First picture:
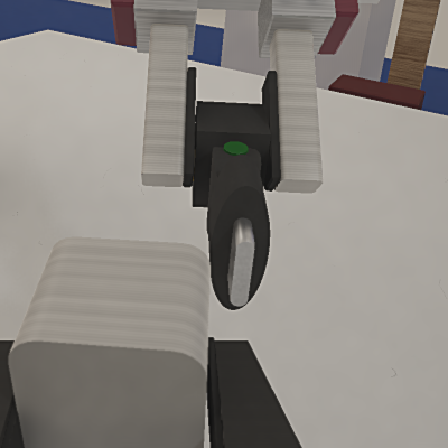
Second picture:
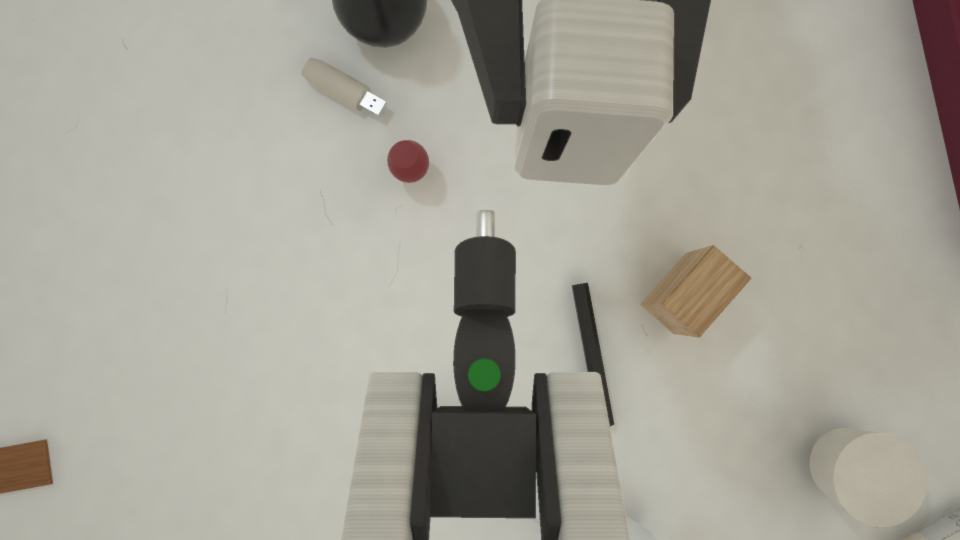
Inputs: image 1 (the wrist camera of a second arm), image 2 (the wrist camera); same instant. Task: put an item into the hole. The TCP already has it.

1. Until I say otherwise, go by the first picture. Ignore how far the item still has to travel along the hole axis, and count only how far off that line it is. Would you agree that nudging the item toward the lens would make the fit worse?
No
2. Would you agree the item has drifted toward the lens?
No
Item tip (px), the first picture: [242, 275]
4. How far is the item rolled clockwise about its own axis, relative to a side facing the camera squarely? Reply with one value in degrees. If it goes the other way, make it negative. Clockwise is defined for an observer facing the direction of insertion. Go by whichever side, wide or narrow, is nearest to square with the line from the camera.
-11
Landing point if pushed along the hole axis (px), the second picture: [490, 147]
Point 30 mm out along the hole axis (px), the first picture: [180, 214]
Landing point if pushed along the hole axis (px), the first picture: [244, 339]
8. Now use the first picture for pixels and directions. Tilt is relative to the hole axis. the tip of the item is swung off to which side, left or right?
right
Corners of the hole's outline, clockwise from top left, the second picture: [552, 128], [573, 130], [558, 161], [540, 160]
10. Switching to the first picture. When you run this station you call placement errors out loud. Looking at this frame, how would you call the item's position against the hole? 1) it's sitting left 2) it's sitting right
2
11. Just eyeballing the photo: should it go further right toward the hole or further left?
It should go further left.
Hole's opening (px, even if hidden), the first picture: [168, 319]
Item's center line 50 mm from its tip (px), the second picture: [483, 472]
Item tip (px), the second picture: [485, 220]
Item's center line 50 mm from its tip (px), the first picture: [227, 149]
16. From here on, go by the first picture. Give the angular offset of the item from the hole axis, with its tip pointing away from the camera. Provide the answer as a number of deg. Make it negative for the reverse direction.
-1
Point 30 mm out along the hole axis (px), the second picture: [549, 290]
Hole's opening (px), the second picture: [555, 146]
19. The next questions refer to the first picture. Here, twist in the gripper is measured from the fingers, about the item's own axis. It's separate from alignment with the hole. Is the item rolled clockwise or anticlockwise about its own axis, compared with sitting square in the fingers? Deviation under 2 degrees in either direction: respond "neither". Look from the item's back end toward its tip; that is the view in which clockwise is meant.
neither
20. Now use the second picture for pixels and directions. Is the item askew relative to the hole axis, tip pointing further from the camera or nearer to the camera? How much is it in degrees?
Nearer, 1 degree
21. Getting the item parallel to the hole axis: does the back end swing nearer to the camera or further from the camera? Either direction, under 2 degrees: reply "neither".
neither
